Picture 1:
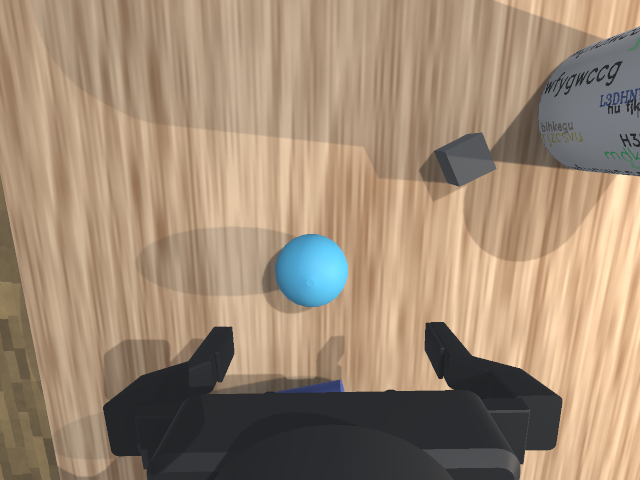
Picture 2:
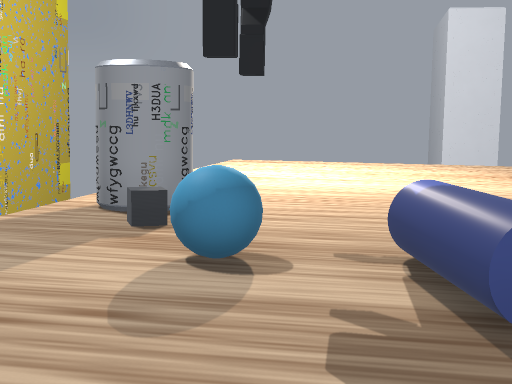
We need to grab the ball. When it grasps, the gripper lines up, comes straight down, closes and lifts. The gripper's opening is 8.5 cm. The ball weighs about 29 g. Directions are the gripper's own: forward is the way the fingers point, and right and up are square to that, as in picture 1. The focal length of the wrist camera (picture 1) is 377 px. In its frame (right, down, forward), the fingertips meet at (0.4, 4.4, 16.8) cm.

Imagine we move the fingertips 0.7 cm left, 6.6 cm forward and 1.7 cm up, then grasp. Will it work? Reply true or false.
true
